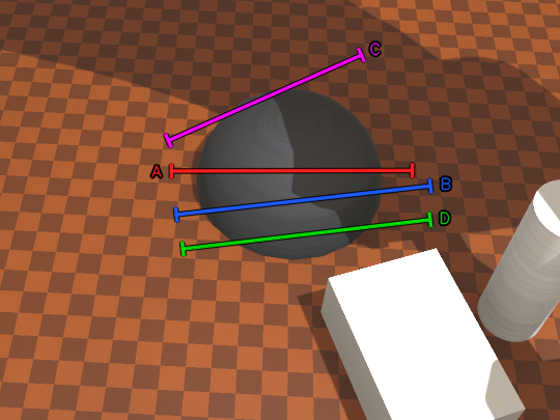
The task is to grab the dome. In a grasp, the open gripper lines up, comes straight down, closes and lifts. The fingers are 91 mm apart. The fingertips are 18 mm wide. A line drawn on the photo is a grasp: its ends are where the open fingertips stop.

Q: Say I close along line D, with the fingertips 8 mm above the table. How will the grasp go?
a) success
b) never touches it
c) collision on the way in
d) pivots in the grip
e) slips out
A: e
